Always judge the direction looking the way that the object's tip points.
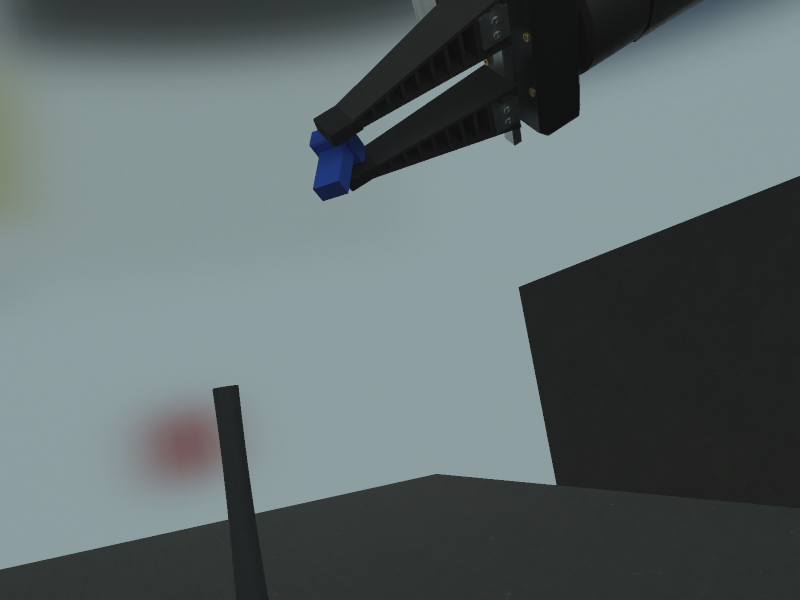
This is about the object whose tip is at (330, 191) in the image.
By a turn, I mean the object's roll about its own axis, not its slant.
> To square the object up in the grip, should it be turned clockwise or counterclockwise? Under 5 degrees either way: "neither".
counterclockwise
